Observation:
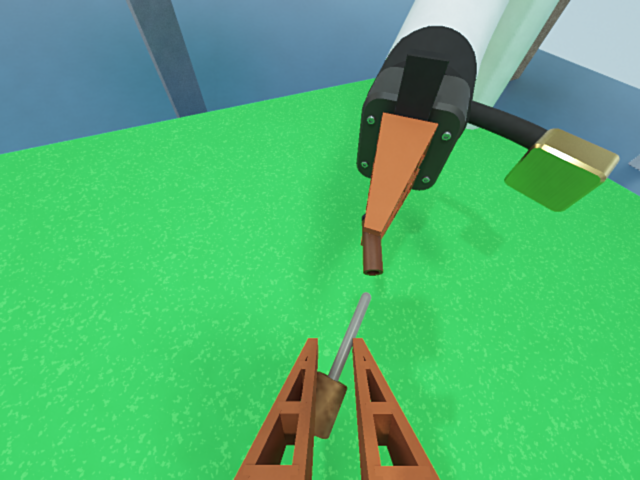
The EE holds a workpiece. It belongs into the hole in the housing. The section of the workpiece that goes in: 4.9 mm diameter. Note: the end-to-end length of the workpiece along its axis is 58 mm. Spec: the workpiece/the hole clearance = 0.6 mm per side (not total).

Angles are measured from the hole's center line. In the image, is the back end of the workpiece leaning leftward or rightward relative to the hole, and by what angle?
Leftward, 23.1°
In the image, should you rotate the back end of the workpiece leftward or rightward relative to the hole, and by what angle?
Rightward, 23.1°
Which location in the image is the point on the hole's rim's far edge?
(373, 274)
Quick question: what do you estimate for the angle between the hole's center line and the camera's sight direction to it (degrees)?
70.9
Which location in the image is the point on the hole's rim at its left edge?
(366, 272)
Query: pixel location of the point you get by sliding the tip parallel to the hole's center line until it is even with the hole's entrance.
(367, 273)
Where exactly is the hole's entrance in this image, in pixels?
(373, 272)
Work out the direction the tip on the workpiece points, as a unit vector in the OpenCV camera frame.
[0.43, -0.82, 0.38]
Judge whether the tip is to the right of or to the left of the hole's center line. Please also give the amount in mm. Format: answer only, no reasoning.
2.8 mm left
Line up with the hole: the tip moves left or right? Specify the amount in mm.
2.8 mm right
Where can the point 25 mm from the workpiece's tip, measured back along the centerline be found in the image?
(346, 343)
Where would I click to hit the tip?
(367, 292)
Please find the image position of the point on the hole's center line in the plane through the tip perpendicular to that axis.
(373, 292)
